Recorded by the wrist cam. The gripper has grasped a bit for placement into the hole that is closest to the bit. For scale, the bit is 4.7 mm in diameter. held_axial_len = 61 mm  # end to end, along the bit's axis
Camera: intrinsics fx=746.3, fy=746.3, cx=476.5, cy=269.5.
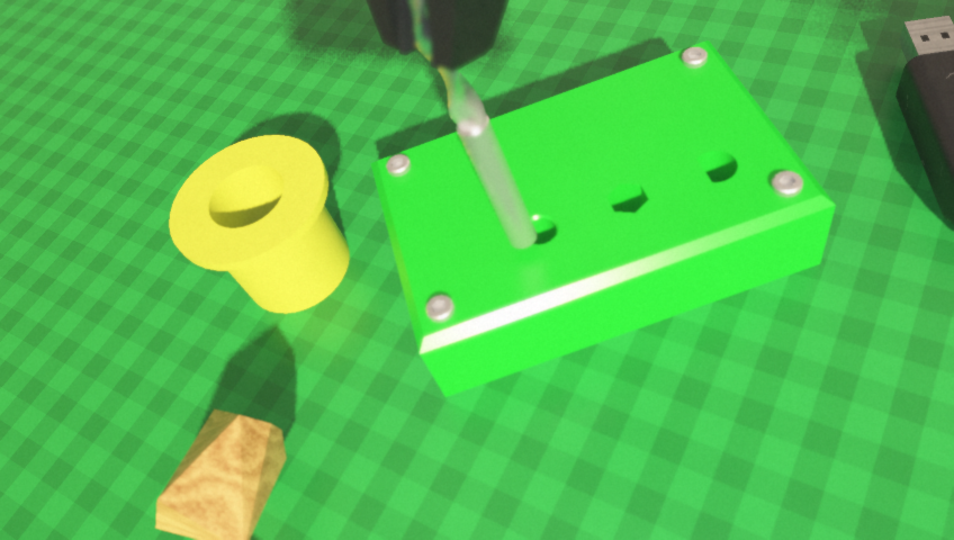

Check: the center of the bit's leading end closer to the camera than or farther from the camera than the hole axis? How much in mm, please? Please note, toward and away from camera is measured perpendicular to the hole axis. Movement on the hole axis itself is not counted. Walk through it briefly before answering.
Bottom at (523, 238), hole at (540, 229)
Gap along the axis ≈ 2.3 mm
Pushed straight in, it lands at (526, 246)
Its miss has a component of 12.9 px closer to the camera
Scale that way ≈ 4.66 px/mm
Offset = 12.9 / 4.66 = 2.8 mm
Answer: 2.8 mm closer
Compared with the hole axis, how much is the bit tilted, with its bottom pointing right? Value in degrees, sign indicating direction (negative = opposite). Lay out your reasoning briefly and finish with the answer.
Bottom at (523, 238)
30 mm back along its center line: (465, 107)
If it were straight, that would be at (485, 107)
The difference has a component of 20.3 px left
At about 7.41 px/mm, that's 20.3 / 7.41 = 2.7 mm
Its rear end leans asin(2.7 / 30) = 5° that way, so its bottom points right
Answer: 5
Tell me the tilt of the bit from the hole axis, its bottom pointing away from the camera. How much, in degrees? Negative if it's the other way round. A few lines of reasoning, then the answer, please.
Bottom at (523, 238)
30 mm back along its center line: (465, 107)
If it were straight, that would be at (485, 107)
The difference has a component of 6.3 px farther from the camera
At about 5.04 px/mm, that's 6.3 / 5.04 = 1.2 mm
Its rear end leans asin(1.2 / 30) = 2° that way, so its bottom points closer to the camera
Answer: -2
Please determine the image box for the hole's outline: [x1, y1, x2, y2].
[523, 216, 556, 242]
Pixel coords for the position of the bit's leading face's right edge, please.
(534, 235)
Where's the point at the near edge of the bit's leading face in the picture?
(525, 247)
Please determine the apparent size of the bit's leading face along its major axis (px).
23
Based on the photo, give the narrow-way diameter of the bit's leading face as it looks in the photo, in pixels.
17
